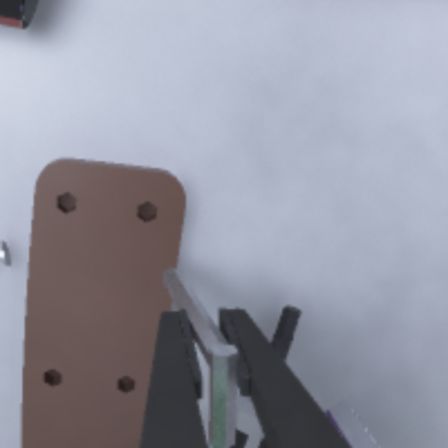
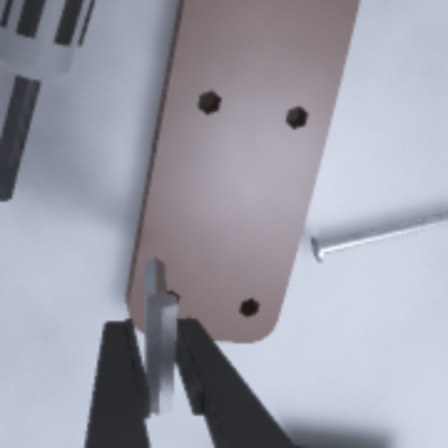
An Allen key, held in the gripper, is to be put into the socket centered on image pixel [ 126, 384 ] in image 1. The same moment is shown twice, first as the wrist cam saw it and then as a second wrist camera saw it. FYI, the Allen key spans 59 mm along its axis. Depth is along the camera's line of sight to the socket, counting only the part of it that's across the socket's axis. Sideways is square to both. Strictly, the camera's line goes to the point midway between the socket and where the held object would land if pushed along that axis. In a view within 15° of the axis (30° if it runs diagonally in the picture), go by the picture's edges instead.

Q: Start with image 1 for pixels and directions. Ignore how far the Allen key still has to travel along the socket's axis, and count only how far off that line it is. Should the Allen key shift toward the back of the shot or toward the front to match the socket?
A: Toward the back
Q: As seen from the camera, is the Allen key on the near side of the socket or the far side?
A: near
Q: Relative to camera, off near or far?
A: Near
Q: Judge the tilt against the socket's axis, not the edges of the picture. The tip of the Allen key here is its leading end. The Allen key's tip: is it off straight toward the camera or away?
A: Toward, by 2°.
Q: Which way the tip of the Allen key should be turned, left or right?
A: It should be turned to the right.
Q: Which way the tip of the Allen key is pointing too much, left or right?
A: It points too much to the left.
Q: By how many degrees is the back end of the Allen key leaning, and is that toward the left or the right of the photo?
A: 6°, toward the right.
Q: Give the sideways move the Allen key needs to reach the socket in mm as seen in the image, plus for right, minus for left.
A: -18 mm
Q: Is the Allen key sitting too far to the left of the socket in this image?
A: No
